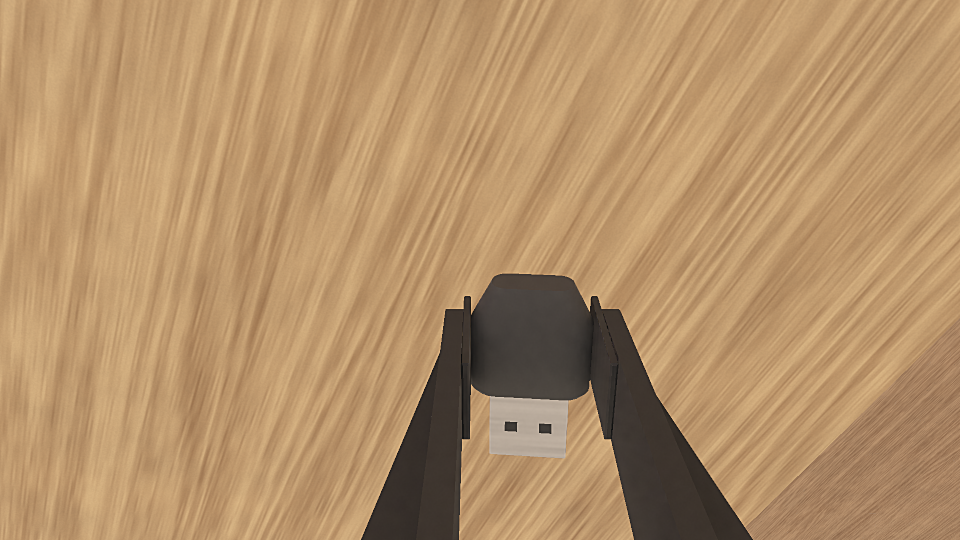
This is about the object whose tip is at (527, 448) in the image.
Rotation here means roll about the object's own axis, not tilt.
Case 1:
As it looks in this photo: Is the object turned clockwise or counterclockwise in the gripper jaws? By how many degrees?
Clockwise, 6°
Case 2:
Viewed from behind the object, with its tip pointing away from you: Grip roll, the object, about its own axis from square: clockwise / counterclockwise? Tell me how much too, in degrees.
Clockwise, 6°
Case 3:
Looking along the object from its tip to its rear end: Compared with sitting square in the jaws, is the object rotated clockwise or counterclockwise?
Counterclockwise
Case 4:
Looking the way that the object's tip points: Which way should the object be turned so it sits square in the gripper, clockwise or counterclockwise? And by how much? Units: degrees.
Counterclockwise, 6°
